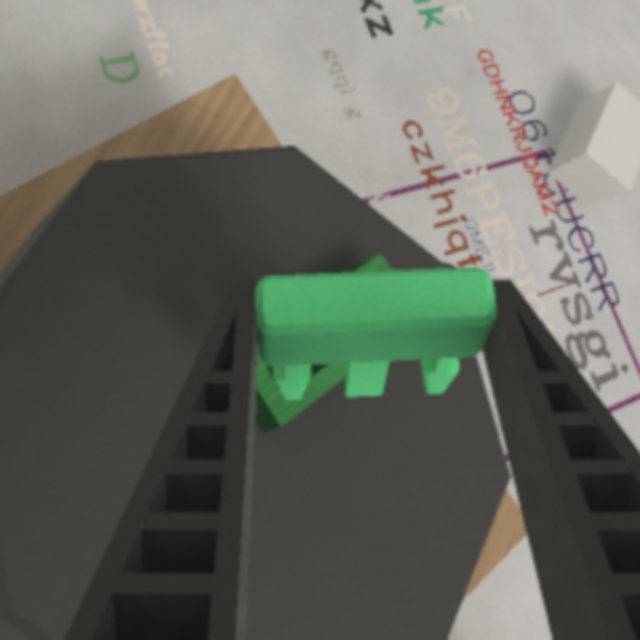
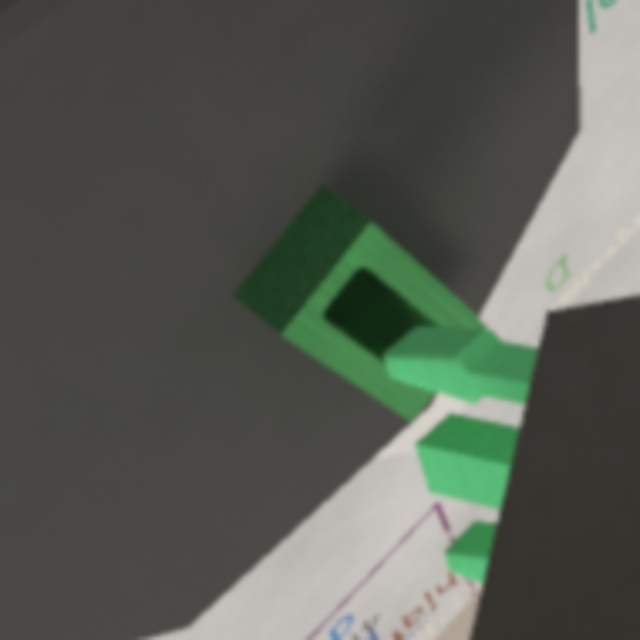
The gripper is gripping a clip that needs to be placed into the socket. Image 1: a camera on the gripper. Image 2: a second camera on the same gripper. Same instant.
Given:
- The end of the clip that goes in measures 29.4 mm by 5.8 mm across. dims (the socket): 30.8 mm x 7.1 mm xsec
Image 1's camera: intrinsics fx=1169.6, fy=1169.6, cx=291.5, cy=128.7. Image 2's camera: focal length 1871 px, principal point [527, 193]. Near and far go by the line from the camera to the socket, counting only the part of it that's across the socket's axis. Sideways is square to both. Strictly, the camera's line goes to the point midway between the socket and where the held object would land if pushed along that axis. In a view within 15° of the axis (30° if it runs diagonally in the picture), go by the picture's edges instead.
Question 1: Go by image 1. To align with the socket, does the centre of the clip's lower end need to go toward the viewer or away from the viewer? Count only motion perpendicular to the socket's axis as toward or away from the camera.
Away
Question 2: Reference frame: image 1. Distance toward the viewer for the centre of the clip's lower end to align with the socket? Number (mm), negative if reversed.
-9.1
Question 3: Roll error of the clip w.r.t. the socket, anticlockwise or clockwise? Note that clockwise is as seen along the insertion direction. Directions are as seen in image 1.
Clockwise
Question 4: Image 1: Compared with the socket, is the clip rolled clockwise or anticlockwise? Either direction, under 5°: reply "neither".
Clockwise
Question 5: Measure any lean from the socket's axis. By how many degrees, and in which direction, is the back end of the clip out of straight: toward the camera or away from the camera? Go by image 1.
22°, toward the camera
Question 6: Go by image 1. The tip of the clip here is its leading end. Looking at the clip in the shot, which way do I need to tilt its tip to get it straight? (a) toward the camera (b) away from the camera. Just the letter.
a
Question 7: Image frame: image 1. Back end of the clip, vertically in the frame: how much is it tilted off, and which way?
16°, up
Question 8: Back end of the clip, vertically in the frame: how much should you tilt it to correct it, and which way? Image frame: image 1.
16°, down
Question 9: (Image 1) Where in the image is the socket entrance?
[333, 335]
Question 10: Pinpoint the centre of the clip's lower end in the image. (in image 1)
[362, 379]
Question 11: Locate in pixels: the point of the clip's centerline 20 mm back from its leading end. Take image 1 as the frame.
[369, 338]
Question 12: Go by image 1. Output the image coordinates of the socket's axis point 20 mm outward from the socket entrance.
[390, 309]
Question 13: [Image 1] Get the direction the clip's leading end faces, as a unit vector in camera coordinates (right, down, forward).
[0.00, 0.50, 0.87]
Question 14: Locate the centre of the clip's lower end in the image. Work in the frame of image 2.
[435, 451]
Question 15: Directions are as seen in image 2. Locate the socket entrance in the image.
[393, 330]
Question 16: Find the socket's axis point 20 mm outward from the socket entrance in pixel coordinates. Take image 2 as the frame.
[526, 435]
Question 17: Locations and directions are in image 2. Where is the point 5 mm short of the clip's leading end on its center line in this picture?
[473, 460]
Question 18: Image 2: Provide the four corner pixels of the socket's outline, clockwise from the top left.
[361, 261], [458, 341], [420, 390], [318, 316]
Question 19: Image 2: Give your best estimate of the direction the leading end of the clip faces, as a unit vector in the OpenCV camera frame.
[-0.78, -0.09, 0.62]
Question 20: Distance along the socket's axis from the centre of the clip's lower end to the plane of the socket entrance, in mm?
17.5 mm
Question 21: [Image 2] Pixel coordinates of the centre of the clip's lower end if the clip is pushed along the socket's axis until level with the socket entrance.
[316, 353]
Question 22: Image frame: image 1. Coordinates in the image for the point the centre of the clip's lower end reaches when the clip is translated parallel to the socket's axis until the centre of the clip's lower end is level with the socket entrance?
[313, 398]
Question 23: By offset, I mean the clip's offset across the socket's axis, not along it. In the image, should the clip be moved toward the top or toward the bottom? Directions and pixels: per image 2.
Top
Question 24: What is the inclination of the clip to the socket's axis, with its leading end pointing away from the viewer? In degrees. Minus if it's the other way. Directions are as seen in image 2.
19
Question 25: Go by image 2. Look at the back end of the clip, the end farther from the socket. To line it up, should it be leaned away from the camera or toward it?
Away
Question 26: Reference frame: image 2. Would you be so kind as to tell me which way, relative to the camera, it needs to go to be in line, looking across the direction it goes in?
Away from the camera
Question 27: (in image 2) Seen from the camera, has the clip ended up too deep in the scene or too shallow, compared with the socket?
Too shallow
